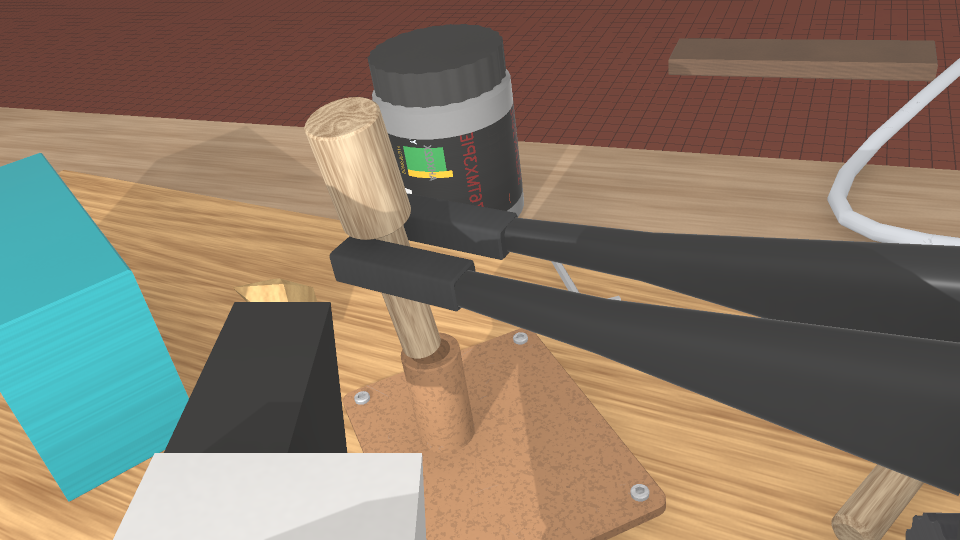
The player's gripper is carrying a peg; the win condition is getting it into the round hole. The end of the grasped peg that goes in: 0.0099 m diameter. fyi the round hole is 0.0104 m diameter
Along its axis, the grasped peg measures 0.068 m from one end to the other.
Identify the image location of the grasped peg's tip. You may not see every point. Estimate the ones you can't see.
(422, 347)

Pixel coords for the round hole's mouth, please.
(429, 350)

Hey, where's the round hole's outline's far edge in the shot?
(427, 337)

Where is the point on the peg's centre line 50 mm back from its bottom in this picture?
(367, 189)

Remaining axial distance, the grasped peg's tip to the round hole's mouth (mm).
2 mm

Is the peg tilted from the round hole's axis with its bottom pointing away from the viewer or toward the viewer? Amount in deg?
away, 6°

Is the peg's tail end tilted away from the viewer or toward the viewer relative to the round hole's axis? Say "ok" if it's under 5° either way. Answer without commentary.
toward

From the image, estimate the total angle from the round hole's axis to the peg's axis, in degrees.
8°
